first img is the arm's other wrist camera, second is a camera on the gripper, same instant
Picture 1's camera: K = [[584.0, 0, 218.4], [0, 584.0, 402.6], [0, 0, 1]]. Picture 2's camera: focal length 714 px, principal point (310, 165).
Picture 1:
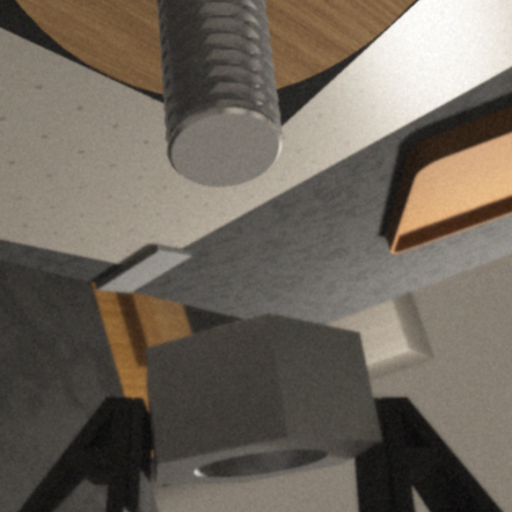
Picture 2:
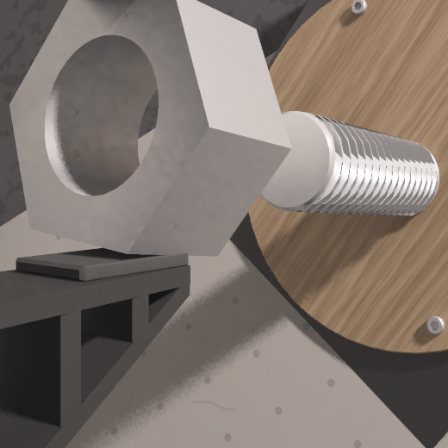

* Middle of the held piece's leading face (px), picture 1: (245, 361)
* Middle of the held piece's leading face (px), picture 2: (188, 136)
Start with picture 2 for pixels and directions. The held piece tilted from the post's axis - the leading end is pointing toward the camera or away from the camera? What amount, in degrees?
Toward, 1°
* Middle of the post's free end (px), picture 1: (225, 153)
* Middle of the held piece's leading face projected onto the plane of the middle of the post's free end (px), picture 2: (313, 157)
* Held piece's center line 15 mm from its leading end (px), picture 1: (256, 436)
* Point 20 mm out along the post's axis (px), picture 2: (235, 151)
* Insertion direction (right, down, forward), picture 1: [-0.08, -0.96, 0.26]
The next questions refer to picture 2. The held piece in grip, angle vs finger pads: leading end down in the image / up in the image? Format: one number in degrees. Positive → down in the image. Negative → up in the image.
+7
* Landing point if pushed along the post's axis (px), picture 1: (227, 174)
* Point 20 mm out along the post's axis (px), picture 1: (234, 241)
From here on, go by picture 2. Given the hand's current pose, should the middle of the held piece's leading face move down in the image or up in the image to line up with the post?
Down
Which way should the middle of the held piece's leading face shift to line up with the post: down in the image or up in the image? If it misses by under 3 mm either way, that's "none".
none
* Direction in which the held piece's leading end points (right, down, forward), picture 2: [0.53, 0.12, 0.84]
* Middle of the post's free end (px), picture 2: (288, 160)
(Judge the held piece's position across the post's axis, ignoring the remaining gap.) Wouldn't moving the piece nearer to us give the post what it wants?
No
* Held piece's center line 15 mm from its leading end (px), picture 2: (124, 120)
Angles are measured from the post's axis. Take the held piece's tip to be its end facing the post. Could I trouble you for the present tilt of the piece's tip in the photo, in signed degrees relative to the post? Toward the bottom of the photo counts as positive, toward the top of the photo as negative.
+2°
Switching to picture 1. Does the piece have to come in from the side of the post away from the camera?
Yes
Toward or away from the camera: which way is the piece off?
Away from the camera
